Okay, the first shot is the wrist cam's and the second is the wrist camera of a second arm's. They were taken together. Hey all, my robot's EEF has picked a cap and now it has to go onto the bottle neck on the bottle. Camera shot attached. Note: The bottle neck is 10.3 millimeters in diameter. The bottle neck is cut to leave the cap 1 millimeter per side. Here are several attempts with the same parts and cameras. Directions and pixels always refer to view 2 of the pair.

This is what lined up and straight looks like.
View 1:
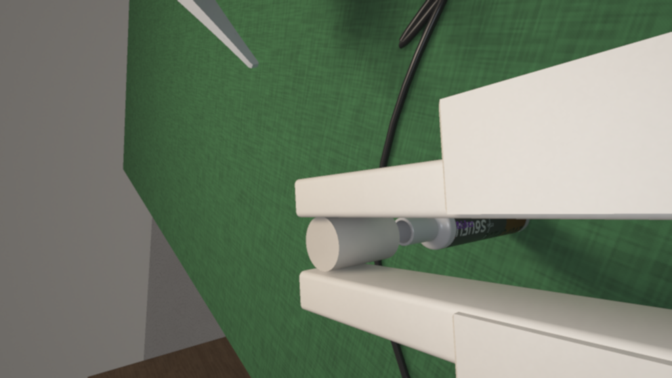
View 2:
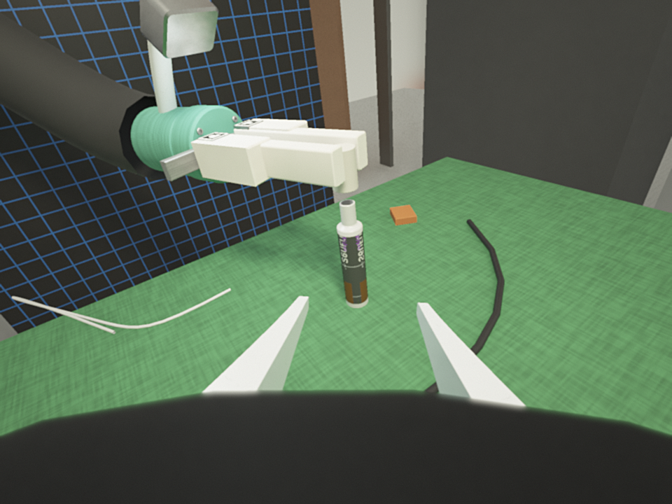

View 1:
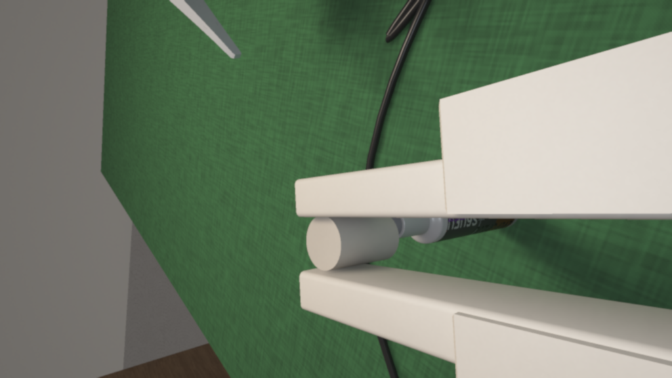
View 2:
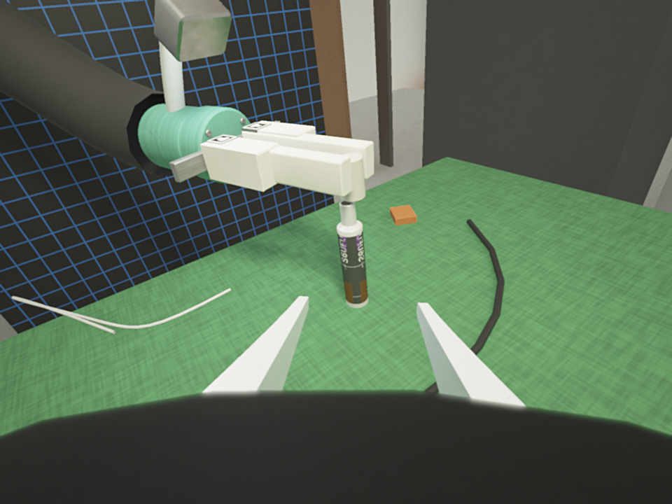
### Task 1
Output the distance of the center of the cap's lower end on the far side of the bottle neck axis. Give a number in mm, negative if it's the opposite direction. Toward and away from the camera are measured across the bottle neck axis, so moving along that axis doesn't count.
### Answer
+2

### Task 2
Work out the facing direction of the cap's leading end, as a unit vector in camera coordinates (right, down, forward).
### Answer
[0.12, 0.81, 0.57]

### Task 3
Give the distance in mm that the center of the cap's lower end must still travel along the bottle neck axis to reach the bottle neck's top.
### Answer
3 mm

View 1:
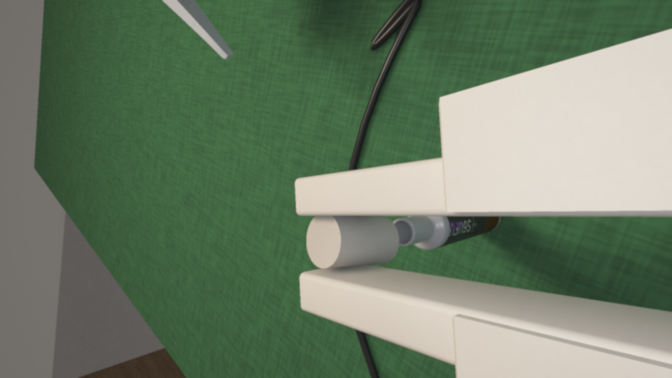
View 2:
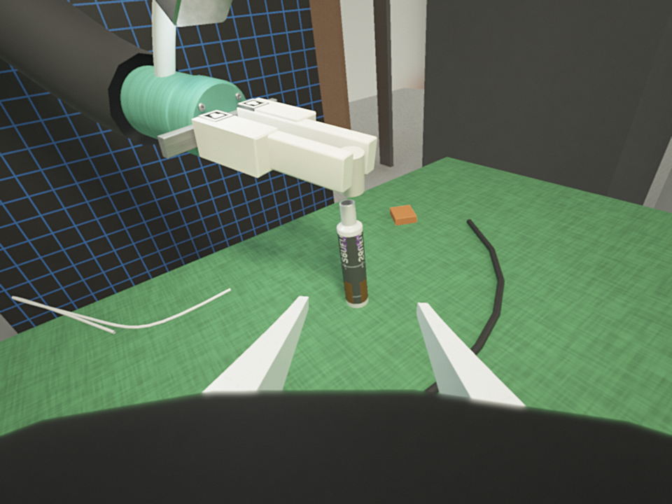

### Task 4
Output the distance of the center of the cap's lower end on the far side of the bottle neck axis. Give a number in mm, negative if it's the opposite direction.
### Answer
0

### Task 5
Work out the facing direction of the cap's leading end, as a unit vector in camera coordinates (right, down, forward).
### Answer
[0.06, 0.73, 0.68]

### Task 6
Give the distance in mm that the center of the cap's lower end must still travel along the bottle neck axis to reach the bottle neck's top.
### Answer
9 mm
